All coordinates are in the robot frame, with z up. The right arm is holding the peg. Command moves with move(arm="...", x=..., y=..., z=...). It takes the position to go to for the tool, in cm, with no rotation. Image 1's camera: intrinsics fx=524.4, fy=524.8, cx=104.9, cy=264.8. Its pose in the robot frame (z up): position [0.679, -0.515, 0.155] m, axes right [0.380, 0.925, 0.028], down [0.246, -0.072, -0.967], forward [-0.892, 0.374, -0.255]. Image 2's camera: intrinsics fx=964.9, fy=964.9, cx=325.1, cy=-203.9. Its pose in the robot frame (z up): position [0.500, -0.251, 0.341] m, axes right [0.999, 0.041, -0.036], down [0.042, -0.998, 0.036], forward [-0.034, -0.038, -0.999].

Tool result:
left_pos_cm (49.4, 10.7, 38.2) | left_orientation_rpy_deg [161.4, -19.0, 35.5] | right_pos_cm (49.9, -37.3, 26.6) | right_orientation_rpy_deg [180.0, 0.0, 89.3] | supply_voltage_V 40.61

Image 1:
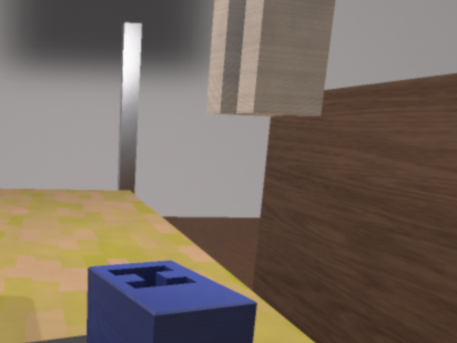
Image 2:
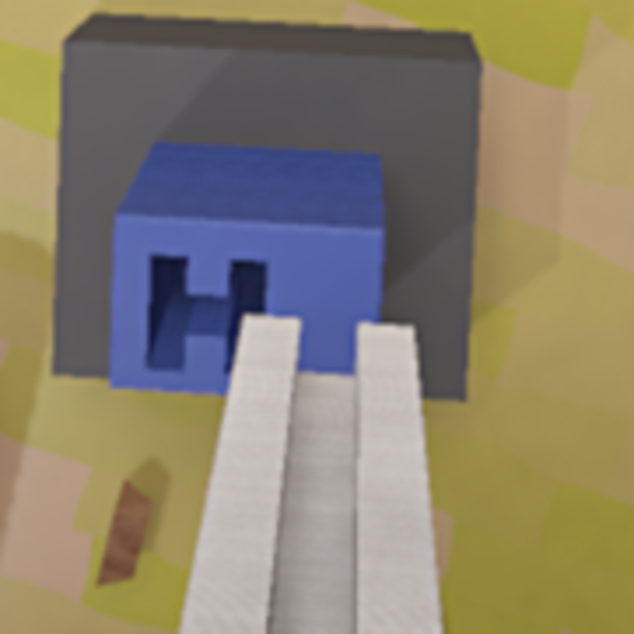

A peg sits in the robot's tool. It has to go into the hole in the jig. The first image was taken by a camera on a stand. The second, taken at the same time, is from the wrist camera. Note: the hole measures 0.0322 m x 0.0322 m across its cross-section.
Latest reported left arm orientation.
[161.4, -19.0, 35.5]
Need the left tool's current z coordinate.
38.2 cm
